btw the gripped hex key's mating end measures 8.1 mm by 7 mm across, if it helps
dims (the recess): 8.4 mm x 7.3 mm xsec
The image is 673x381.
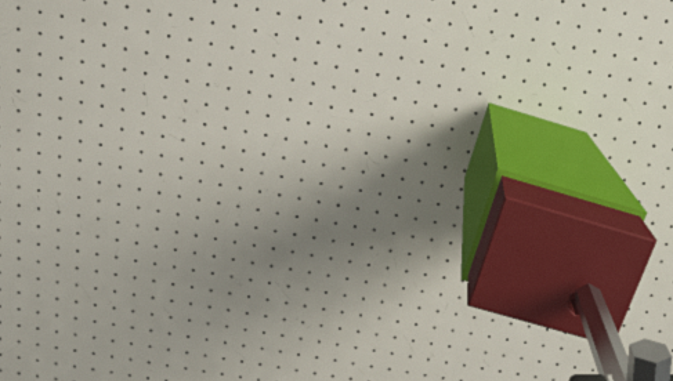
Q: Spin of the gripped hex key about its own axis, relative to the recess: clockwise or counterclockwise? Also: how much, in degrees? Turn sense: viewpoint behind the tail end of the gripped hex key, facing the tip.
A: 17 deg counterclockwise
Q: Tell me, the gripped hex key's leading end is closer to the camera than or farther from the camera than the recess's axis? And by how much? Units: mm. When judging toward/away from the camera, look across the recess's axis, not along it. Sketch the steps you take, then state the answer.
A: Tip at (587,294), recess at (580,303)
Gap along the axis ≈ 1.9 mm
Pushed straight in, it lands at (586,291)
Its miss has a component of 9.5 px closer to the camera
Scale that way ≈ 3.03 px/mm
Offset = 9.5 / 3.03 = 3.1 mm
Answer: 3.1 mm closer
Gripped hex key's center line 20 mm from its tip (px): (601,332)
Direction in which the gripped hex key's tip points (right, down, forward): [0.00, -0.26, 0.97]
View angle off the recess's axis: 31 deg
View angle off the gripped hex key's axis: 30 deg
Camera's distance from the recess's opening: 19.4 cm
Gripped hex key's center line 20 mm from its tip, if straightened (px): (601,332)
